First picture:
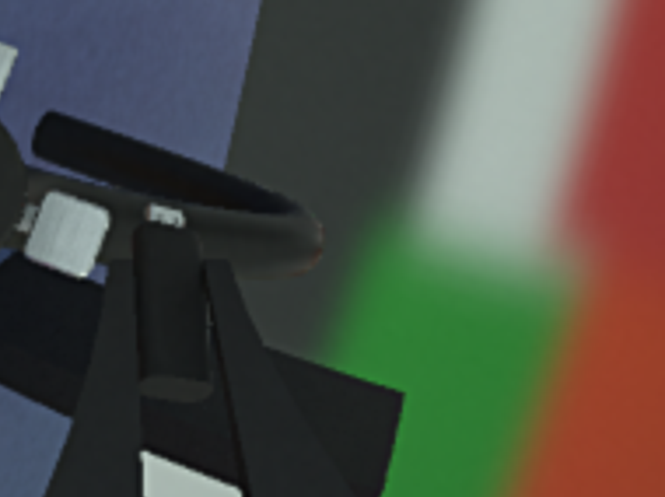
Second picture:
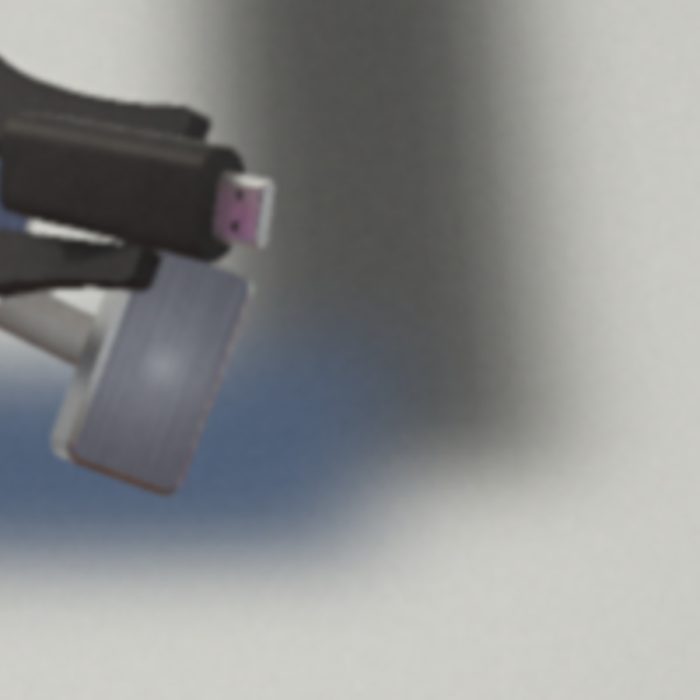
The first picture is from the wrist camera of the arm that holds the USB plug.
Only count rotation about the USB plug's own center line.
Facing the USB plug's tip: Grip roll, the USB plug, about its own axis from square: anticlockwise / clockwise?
Anticlockwise

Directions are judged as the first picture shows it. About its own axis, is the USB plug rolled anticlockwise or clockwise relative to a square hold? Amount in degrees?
20° clockwise
